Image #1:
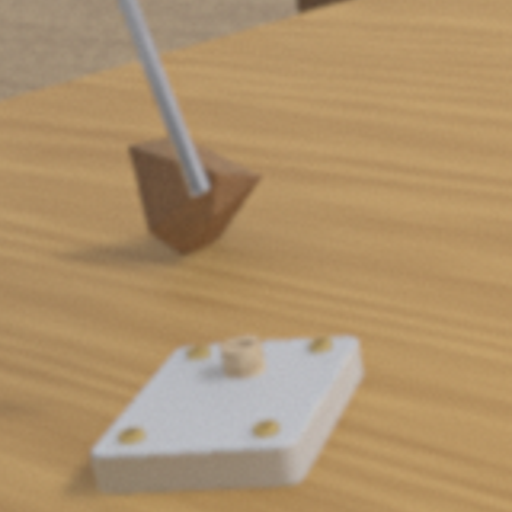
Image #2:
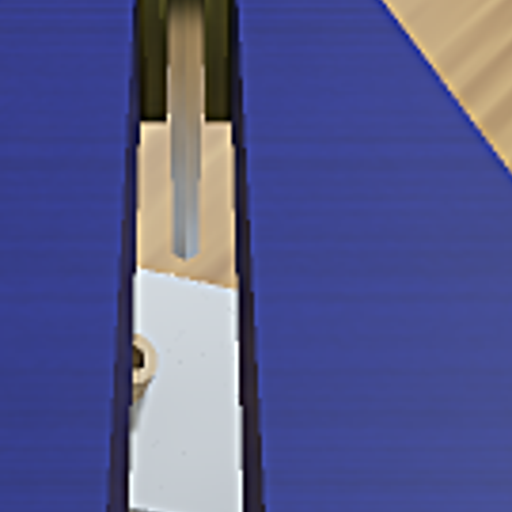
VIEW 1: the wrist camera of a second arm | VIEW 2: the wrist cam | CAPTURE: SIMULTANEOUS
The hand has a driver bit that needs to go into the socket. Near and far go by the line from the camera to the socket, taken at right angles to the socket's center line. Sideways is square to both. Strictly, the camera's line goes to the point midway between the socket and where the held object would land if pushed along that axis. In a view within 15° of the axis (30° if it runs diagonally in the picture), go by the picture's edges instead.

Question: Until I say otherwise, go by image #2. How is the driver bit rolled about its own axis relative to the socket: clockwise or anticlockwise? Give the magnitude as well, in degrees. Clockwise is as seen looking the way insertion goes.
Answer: Unclear from this view: probably between 2.0 degrees anticlockwise and 40.0 degrees anticlockwise. I'd look again from closer, or from another side.
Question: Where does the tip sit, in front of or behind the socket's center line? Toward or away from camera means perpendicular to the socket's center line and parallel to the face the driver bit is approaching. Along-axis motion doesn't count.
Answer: In front
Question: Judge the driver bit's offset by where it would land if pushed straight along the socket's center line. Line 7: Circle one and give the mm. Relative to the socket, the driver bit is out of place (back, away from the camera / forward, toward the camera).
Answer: Forward, toward the camera, 2 mm
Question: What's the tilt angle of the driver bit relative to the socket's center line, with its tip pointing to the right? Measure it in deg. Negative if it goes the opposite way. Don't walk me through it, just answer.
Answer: +8.4
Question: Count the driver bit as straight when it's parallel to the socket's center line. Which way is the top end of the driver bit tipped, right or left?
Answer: It's tipped left.
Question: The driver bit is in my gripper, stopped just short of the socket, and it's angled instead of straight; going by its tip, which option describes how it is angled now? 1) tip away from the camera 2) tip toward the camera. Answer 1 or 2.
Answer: 1
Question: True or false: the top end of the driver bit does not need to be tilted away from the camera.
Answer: False
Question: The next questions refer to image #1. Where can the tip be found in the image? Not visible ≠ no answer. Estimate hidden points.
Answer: (200, 193)
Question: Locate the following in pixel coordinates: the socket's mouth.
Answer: (240, 343)
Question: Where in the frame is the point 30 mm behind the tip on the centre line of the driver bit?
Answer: (130, 10)
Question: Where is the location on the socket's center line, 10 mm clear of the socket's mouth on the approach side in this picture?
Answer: (229, 284)
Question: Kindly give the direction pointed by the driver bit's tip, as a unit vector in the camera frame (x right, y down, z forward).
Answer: [0.35, 0.93, 0.07]
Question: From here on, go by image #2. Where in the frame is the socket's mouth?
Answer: (129, 357)
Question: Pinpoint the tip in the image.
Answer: (185, 247)
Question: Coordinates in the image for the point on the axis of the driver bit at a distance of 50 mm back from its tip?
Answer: (185, 37)
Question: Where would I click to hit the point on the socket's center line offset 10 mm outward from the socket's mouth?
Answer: (151, 309)
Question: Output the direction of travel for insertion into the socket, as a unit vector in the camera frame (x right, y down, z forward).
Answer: [-0.26, 0.71, 0.65]
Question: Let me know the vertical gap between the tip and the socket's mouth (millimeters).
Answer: 25 mm
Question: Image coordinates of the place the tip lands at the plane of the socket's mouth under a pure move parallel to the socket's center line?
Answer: (127, 372)
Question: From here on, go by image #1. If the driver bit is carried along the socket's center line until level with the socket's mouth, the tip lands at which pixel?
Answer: (228, 344)
